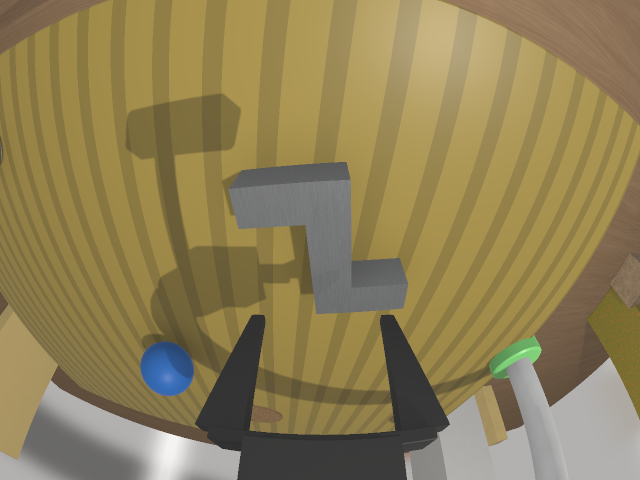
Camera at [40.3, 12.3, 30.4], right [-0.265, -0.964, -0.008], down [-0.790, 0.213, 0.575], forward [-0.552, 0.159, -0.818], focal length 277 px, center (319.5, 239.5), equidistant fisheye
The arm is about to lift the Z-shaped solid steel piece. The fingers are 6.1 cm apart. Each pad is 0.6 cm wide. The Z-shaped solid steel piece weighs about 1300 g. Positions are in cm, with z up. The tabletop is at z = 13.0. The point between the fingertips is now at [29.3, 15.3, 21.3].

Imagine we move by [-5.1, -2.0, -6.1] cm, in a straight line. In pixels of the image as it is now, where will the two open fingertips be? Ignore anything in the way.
[324, 293] and [400, 292]

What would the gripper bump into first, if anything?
The Z-shaped solid steel piece

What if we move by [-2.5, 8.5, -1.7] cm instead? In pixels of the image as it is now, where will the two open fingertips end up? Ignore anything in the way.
[180, 332] and [257, 339]

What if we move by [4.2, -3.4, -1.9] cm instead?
[304, 217] and [430, 218]

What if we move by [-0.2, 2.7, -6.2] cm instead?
[245, 257] and [329, 258]

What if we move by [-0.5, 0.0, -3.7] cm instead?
[276, 276] and [372, 276]
